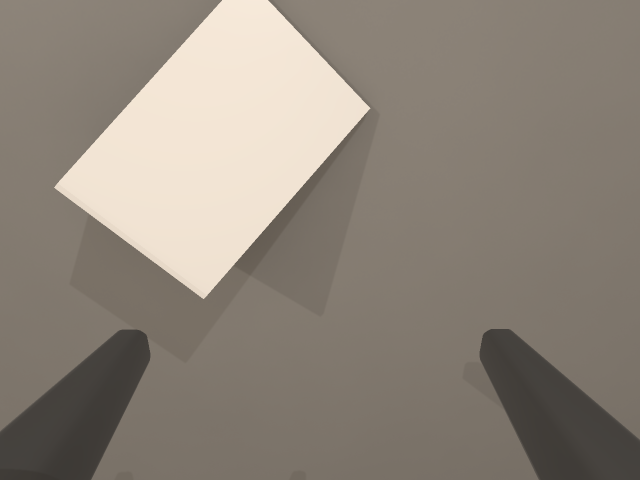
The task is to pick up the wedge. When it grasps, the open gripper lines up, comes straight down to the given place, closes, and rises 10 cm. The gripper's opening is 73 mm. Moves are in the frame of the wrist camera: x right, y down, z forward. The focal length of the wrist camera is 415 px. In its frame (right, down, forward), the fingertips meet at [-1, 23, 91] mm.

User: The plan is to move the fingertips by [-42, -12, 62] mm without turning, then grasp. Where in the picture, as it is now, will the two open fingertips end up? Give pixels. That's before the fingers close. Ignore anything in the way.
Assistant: [104, 271] and [303, 270]

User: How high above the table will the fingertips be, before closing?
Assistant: 17 mm

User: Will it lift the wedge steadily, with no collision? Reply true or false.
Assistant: false

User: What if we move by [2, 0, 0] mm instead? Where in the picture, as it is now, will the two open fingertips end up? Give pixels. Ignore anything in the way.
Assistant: [156, 345] and [488, 344]

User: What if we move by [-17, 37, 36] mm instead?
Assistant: [140, 437] and [378, 436]

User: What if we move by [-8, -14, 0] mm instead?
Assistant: [110, 283] and [443, 283]
